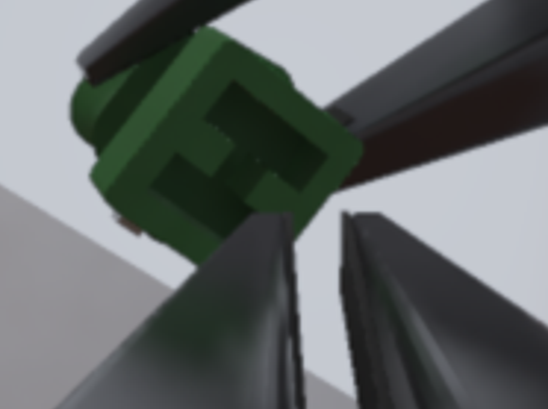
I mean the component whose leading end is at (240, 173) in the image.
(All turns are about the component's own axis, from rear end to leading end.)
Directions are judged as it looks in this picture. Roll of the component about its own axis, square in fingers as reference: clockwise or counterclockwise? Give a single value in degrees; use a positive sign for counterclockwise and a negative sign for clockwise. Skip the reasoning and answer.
+24
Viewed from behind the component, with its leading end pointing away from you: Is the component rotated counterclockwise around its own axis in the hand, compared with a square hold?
no
